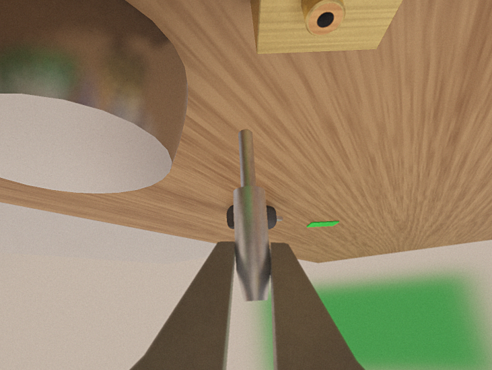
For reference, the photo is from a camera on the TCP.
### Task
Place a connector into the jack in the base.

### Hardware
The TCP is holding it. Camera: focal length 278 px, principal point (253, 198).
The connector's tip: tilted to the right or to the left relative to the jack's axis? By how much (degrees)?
1° right

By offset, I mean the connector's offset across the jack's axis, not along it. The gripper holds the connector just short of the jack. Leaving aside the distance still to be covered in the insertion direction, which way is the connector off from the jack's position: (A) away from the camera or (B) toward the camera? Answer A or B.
A

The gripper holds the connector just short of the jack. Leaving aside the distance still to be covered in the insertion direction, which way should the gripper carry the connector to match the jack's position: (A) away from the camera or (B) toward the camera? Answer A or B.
B

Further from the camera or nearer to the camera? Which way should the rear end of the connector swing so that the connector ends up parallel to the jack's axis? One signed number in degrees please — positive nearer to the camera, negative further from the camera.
-1

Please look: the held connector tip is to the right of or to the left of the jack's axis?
left

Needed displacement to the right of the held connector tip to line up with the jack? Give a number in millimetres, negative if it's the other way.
24.7
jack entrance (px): (325, 19)
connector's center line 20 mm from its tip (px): (249, 199)
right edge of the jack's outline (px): (334, 17)
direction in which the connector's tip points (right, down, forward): [-0.06, -0.94, 0.34]
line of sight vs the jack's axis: 42°
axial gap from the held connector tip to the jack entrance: 18.5 mm
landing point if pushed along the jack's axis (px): (240, 78)
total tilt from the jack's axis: 2°
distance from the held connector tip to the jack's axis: 27.8 mm
